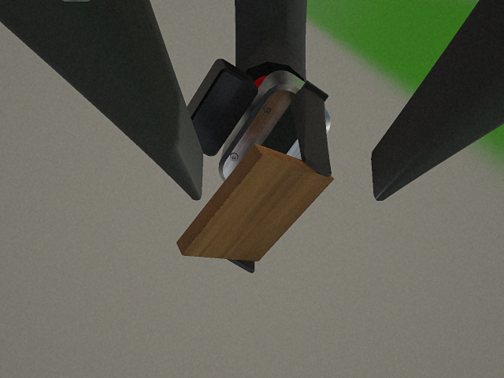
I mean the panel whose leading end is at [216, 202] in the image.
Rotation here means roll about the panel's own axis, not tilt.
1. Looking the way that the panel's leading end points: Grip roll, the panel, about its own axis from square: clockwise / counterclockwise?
Counterclockwise

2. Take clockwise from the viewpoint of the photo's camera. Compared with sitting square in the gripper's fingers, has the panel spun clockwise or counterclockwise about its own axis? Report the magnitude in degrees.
Clockwise, 4°

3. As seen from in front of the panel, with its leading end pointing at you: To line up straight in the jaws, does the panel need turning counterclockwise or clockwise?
Counterclockwise
